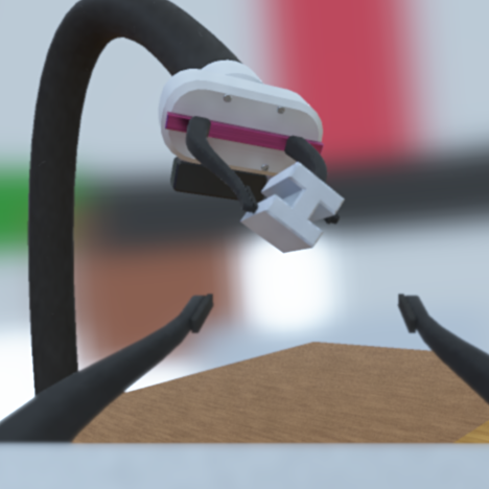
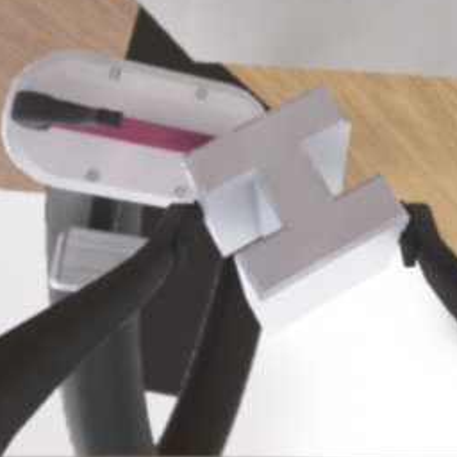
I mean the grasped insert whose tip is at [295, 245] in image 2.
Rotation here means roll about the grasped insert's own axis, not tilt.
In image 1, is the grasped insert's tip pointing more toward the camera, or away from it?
Toward

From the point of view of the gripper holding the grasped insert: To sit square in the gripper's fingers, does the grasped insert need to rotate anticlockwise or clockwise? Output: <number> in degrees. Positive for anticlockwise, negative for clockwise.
-30

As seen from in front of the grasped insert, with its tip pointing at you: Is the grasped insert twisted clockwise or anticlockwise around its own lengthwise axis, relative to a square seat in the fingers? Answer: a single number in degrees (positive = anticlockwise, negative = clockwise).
-30

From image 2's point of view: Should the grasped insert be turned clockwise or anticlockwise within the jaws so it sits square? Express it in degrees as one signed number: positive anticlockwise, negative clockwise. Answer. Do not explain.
-30

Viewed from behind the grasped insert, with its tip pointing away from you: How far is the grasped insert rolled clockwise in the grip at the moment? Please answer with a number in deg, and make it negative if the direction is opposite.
-30
